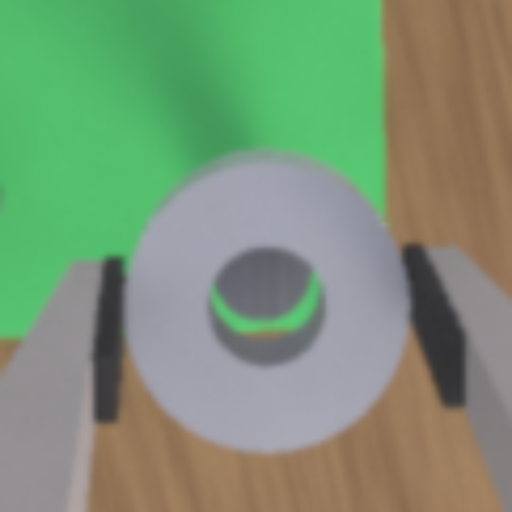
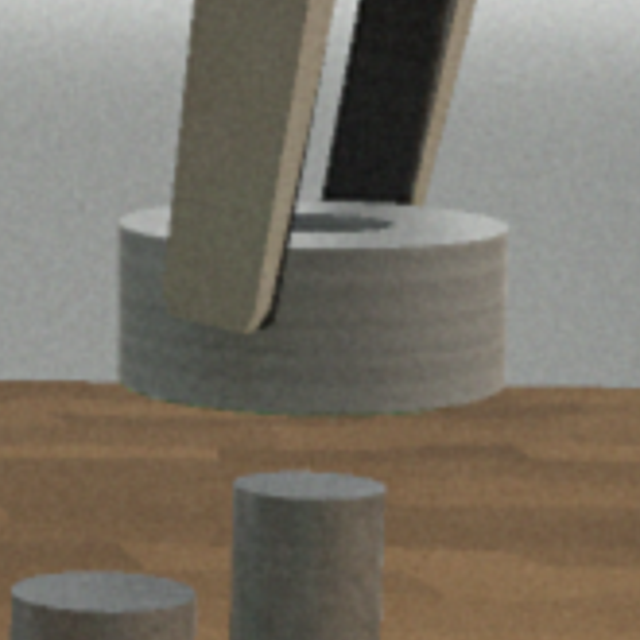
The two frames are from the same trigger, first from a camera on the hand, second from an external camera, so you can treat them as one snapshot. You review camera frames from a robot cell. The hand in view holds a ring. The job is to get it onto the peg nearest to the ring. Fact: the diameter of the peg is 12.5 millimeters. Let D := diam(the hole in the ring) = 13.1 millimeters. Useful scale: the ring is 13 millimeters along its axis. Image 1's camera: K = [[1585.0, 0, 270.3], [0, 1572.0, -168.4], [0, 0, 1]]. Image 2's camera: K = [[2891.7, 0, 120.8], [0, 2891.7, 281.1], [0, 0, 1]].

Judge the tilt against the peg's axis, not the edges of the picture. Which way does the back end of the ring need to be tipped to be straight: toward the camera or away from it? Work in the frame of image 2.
The back end needs to be tipped away from the camera.

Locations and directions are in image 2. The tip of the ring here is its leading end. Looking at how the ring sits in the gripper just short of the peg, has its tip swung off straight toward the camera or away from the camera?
Its tip has swung 2° away from the camera.

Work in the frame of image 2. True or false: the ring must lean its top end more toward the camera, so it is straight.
False
